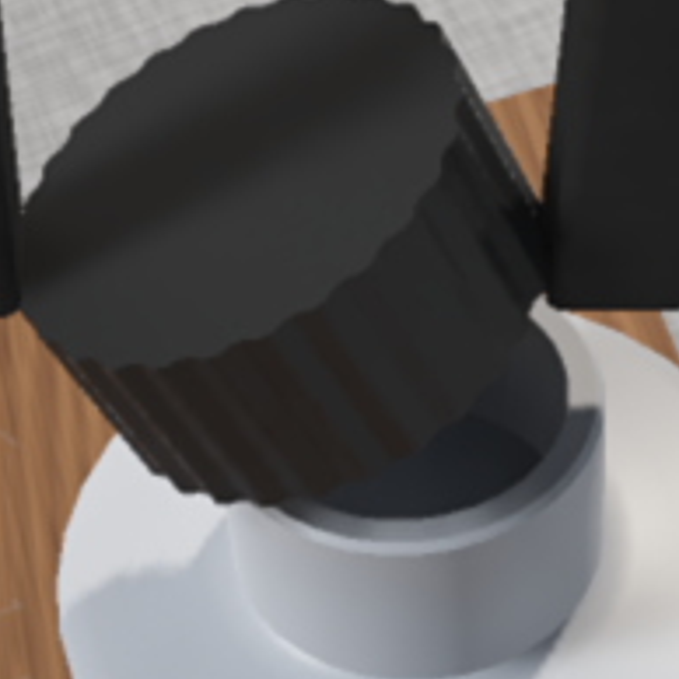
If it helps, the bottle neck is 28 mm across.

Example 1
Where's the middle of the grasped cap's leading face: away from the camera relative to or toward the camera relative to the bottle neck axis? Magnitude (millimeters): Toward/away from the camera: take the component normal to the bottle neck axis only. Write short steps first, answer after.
Leading end at (326, 312), bottle neck at (405, 393)
Gap along the axis ≈ 6.4 mm
Pushed straight on, it lands at (334, 375)
Its miss has a component of 25.6 px away from the camera
Scale that way ≈ 10.37 px/mm
Offset = 25.6 / 10.37 = 2.5 mm
Answer: 2.5 mm away
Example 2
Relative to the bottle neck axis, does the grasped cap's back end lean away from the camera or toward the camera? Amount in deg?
1° away
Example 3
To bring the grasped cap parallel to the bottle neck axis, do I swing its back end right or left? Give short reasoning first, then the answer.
Leading end at (326, 312)
10 mm back along its center line: (261, 217)
If it were straight, that would be at (314, 207)
The difference has a component of 53.8 px left
At about 15.09 px/mm, that's 53.8 / 15.09 = 3.6 mm
Its back end leans asin(3.6 / 10) = 21° that way, so its leading end points right
Answer: Right
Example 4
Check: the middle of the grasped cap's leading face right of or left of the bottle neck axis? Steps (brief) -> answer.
Leading end at (326, 312), bottle neck at (405, 393)
Gap along the axis ≈ 6.4 mm
Pushed straight on, it lands at (334, 375)
Its miss has a component of 69.2 px left
Scale that way ≈ 14.09 px/mm
Offset = 69.2 / 14.09 = 4.9 mm
Answer: Left
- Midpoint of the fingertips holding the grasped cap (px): (282, 273)
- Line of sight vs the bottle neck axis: 42°
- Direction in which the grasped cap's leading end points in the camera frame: [0.45, 0.60, 0.66]
